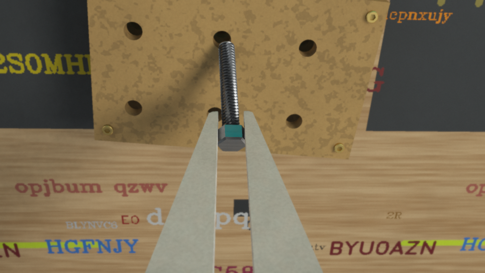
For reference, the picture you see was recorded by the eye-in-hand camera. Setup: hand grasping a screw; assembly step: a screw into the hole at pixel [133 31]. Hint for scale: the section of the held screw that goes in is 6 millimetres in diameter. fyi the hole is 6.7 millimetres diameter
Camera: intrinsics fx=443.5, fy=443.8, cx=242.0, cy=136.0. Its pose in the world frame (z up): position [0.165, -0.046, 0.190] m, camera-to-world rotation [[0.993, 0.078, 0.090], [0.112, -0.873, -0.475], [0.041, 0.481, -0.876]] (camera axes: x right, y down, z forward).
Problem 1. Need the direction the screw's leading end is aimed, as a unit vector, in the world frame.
[-0.09, 0.53, -0.84]

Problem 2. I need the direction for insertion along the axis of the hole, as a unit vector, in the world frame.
[0.00, 0.00, -1.00]

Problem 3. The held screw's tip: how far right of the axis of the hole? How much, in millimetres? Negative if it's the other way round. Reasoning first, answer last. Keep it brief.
Leading end at [226, 46], hole at [133, 31]
Gap along the axis ≈ 1.6 mm
Pushed straight in, it lands at [226, 44]
Its miss has a component of 93.5 px right
Scale that way ≈ 2.81 px/mm
Offset = 93.5 / 2.81 = 33.3 mm
Final answer: +33.3

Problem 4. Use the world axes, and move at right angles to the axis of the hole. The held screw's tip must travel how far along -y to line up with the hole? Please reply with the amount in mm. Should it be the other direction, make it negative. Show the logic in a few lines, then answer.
Move right ≈ -33.3 mm, along [0.98, -0.22, 0.00]
Move farther from the camera ≈ 5.8 mm, along [-0.22, -0.98, 0.00]
y: -33.3 × -0.22 + 5.8 × -0.98 = 1.6 mm
Final answer: -1.6

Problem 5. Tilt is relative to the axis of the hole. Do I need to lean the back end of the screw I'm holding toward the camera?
Yes.

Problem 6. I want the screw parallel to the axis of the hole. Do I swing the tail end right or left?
Left

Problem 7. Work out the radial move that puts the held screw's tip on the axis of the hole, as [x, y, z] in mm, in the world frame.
[-33.8, 1.7, 0.0]

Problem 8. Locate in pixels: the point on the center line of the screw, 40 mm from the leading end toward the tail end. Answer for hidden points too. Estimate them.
[231, 143]

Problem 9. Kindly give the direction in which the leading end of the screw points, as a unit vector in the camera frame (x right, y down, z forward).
[-0.06, -0.88, 0.48]

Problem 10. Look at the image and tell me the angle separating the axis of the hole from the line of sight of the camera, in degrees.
19°
